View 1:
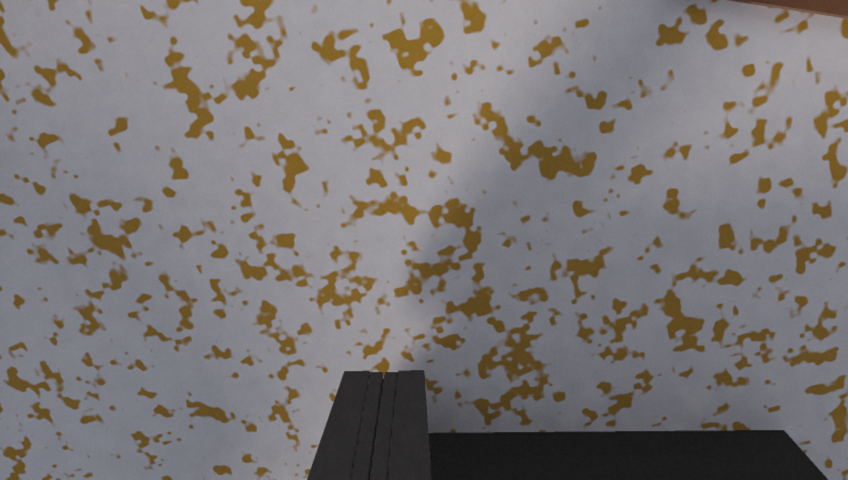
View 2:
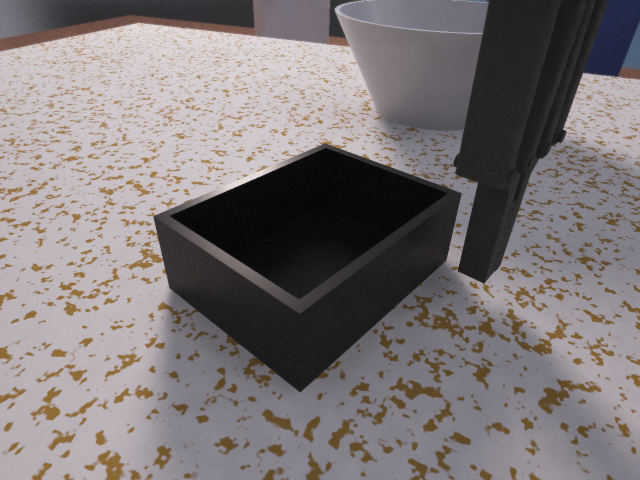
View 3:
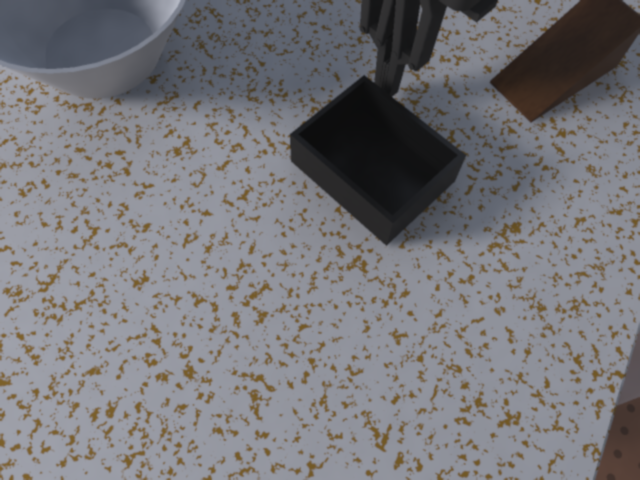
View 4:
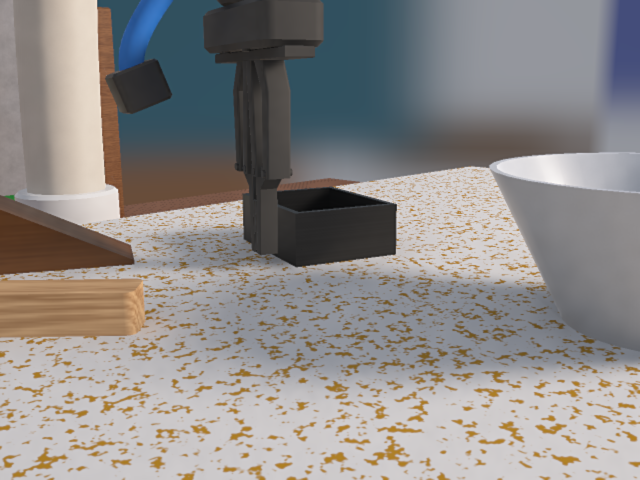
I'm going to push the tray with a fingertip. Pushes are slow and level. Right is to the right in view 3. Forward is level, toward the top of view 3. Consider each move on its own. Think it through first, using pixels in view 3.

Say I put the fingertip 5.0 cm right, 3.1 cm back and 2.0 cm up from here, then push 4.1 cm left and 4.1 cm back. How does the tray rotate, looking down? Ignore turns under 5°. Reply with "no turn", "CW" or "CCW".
Center of mass: [374, 161]
Path: [461, 107] to [407, 155]
Looking along the push, its line passes 1.9 cm left of the center of mass.
Pushing on the left turns it clockwise.
Answer: CW

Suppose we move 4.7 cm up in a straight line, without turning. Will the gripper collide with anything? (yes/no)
Path of the gripper's tip: [385, 90] to [394, 45]
Height above the table: 1.0 cm to 5.7 cm
Nothing is in the way.
Answer: no
